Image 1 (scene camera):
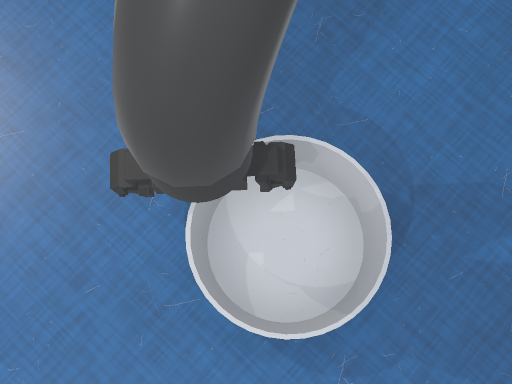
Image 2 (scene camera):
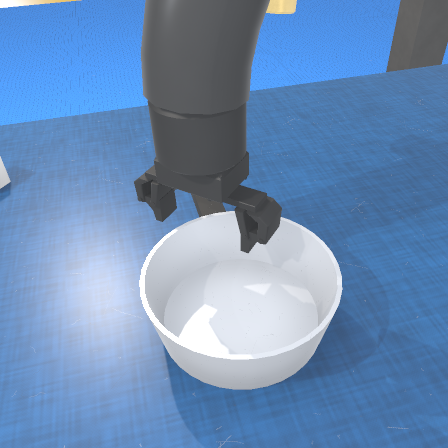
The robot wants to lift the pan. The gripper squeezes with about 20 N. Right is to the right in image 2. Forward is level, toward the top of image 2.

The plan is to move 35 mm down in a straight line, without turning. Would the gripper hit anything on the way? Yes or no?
Yes
